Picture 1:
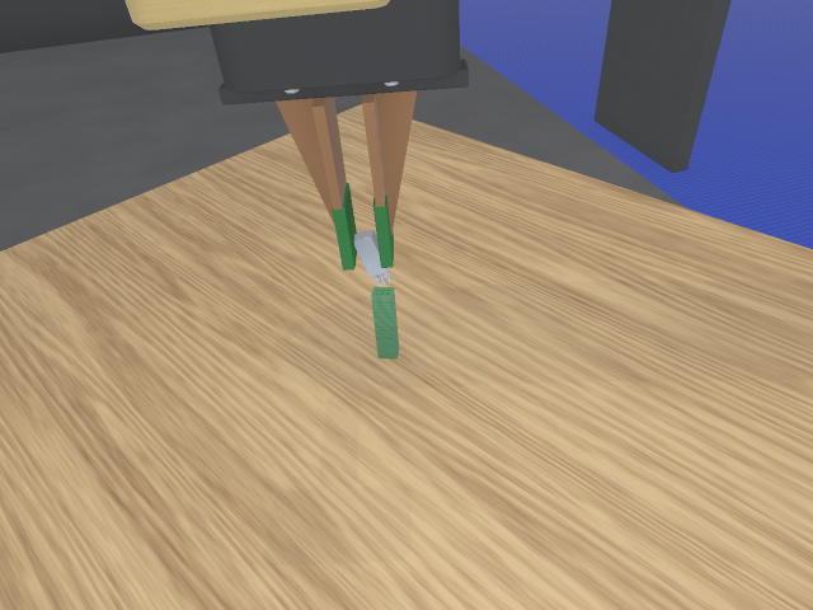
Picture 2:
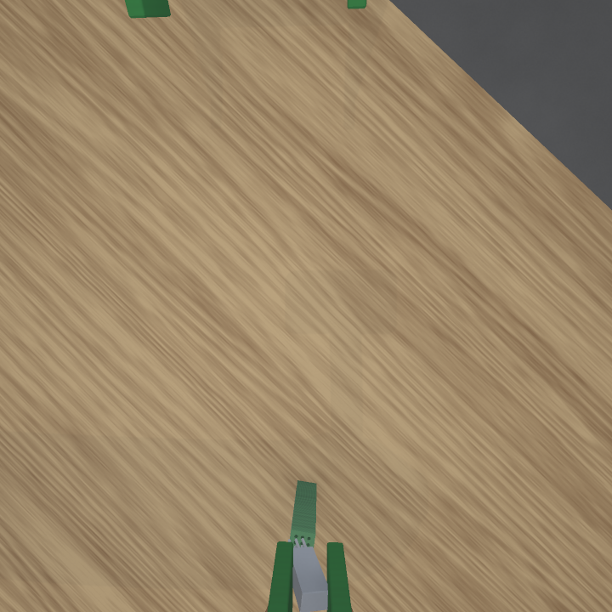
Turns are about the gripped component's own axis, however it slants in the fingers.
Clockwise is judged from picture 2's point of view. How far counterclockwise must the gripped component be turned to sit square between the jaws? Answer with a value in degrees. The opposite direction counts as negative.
6
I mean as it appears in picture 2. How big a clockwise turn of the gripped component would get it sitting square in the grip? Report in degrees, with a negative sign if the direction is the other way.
-6
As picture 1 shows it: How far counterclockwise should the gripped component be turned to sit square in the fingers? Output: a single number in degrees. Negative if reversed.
6
